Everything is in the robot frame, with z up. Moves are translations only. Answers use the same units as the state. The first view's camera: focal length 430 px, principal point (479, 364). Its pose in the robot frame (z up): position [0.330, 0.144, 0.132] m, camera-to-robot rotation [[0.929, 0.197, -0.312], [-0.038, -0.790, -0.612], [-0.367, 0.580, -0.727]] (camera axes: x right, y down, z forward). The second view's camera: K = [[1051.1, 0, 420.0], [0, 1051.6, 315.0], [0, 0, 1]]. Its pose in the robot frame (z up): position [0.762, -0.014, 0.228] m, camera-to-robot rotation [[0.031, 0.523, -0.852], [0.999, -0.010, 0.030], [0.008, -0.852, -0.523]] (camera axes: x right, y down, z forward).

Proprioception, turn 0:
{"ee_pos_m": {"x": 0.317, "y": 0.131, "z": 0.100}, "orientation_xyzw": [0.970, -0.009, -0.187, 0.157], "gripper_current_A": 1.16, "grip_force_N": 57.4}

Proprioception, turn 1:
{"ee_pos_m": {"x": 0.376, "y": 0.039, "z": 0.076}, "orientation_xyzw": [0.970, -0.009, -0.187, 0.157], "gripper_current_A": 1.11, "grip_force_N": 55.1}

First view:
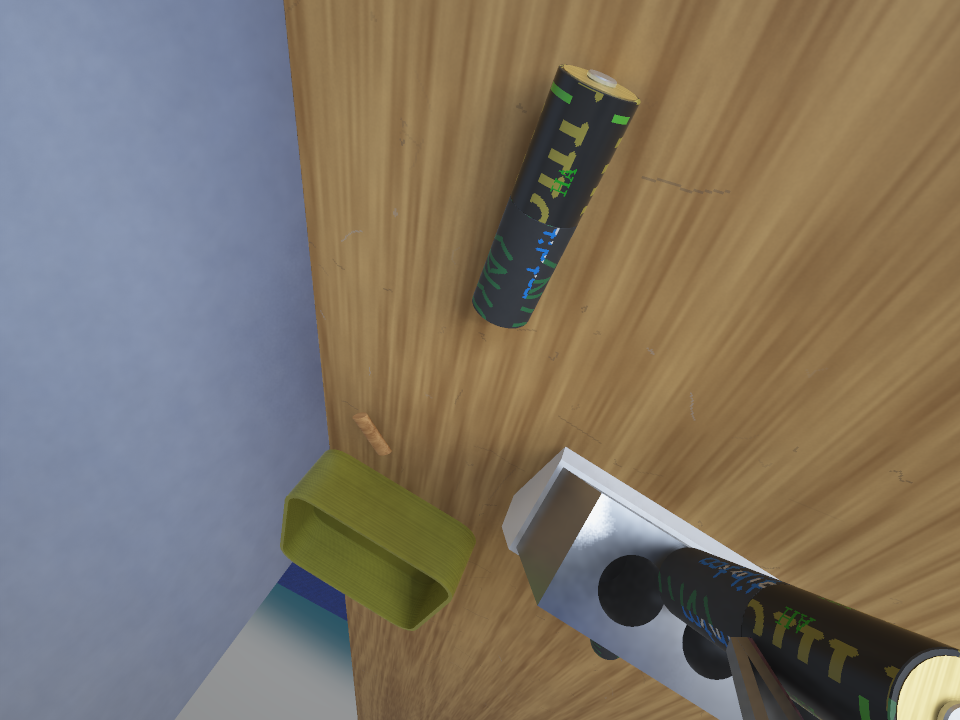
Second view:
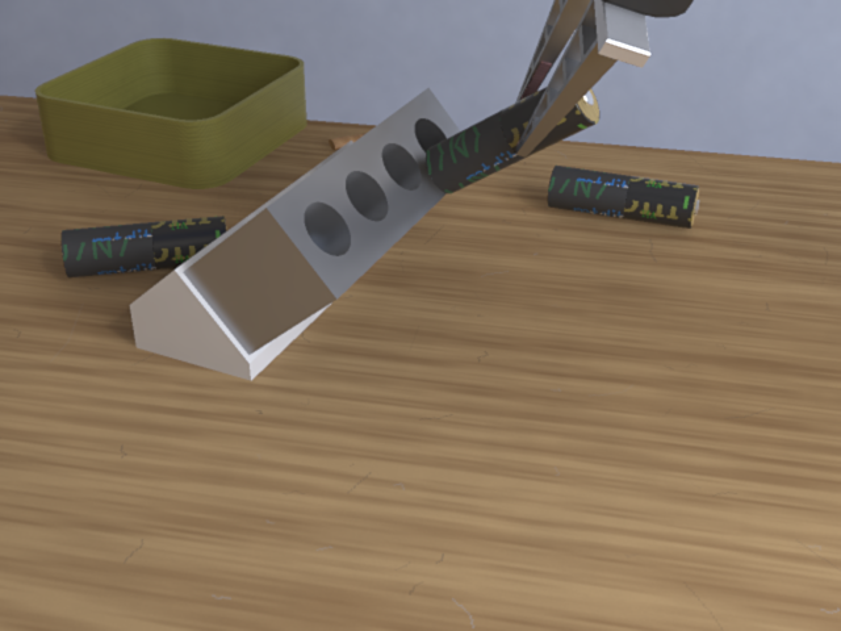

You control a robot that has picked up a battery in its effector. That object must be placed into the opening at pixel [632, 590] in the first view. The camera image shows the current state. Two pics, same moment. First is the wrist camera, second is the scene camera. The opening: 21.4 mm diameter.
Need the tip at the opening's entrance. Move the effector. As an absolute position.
{"x": 0.360, "y": 0.036, "z": 0.083}

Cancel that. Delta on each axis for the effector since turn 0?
{"x": 0.059, "y": -0.092, "z": -0.024}
